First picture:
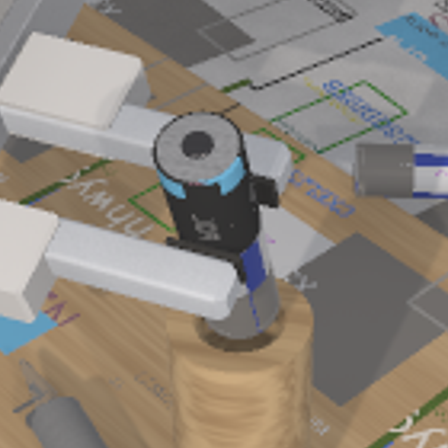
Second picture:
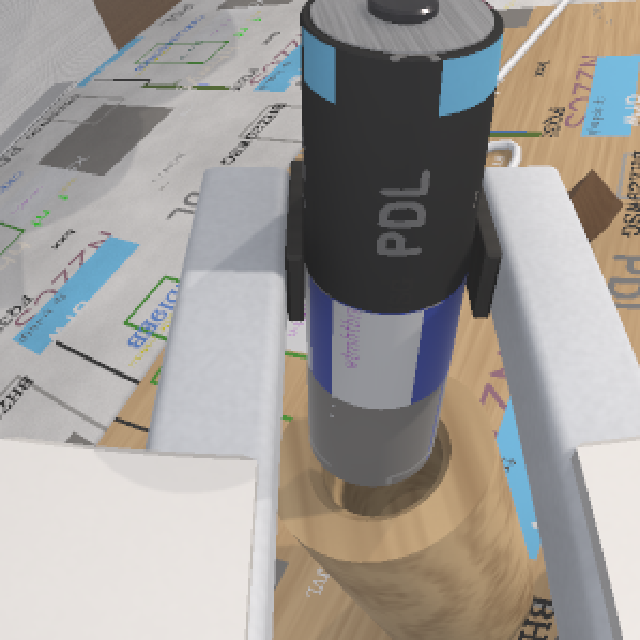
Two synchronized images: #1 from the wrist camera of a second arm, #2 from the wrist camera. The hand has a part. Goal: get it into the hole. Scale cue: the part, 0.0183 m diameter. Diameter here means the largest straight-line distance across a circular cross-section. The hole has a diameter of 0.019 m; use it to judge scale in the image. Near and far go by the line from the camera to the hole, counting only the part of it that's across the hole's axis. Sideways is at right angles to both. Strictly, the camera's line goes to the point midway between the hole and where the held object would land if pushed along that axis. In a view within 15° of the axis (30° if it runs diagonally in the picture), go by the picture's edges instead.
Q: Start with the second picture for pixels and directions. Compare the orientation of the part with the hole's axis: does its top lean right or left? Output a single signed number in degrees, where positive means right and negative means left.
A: 17
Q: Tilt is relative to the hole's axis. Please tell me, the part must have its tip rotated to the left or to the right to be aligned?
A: To the right.
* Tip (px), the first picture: (241, 305)
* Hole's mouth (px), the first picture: (239, 319)
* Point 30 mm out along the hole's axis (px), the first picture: (238, 224)
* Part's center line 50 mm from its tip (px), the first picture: (209, 188)
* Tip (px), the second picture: (371, 434)
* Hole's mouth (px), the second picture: (378, 456)
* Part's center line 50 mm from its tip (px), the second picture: (394, 151)
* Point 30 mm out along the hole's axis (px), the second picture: (313, 336)
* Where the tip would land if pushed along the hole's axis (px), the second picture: (381, 452)
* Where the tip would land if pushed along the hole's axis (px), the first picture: (242, 321)
